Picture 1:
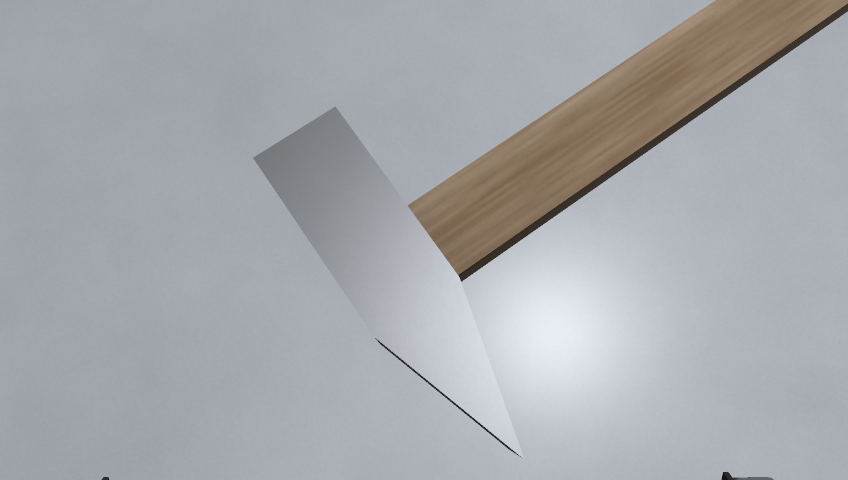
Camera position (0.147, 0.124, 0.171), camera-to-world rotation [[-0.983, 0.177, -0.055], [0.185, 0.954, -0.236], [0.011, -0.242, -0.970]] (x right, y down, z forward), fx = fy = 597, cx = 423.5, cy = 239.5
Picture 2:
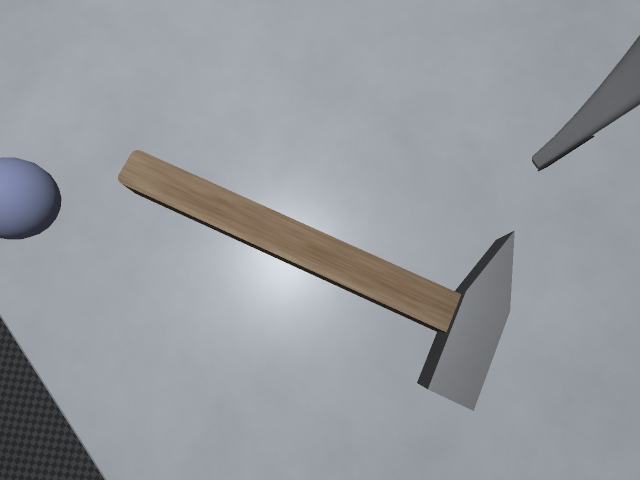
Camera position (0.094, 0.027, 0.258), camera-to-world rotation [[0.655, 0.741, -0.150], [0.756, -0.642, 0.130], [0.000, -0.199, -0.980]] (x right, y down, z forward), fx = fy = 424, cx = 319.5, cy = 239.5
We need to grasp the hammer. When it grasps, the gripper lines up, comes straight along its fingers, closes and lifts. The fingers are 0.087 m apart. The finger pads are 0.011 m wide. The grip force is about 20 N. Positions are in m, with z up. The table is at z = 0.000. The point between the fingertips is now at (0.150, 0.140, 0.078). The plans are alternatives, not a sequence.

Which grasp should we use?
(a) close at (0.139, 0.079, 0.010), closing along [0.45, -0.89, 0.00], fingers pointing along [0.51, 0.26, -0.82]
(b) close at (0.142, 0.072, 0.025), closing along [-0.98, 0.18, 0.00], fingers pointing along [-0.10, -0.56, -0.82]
(a)

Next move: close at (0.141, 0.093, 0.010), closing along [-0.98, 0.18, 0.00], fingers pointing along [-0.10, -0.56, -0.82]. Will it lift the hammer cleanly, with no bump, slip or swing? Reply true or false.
true

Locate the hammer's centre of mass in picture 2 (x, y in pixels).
(445, 317)

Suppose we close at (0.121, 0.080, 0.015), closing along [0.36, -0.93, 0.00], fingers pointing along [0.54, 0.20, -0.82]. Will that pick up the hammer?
Yes.

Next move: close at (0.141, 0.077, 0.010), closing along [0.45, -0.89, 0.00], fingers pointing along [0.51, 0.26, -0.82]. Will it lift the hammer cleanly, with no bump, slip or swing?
Yes
